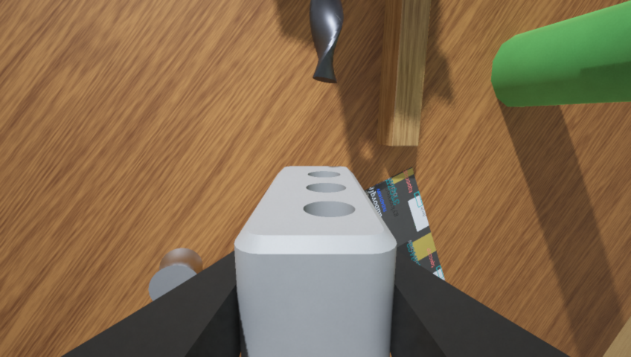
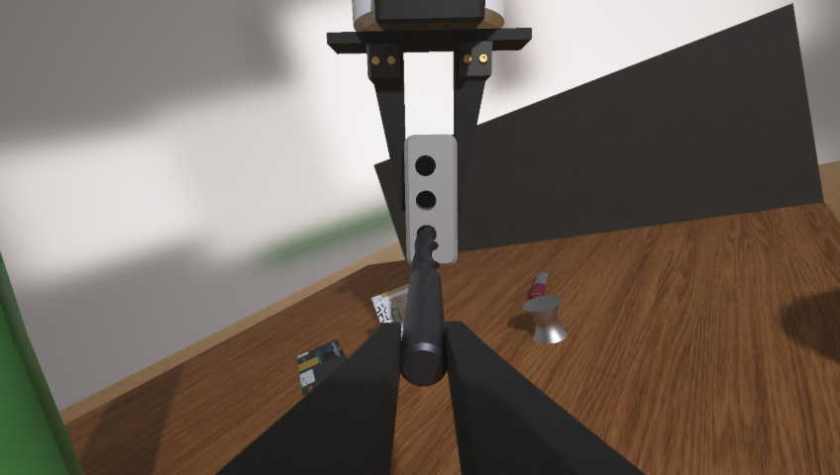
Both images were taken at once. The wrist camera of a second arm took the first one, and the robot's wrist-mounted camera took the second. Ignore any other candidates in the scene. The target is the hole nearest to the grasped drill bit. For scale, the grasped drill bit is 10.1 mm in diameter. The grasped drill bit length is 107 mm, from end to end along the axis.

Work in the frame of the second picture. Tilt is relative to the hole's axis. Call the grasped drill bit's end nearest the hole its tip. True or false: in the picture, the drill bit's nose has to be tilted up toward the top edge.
False
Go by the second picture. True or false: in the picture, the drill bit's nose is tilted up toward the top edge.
True
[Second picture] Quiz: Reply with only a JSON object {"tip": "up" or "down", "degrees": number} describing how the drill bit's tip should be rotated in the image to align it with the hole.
{"tip": "down", "degrees": 7}
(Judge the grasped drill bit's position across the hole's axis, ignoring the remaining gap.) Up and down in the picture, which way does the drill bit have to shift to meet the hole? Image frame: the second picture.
Down
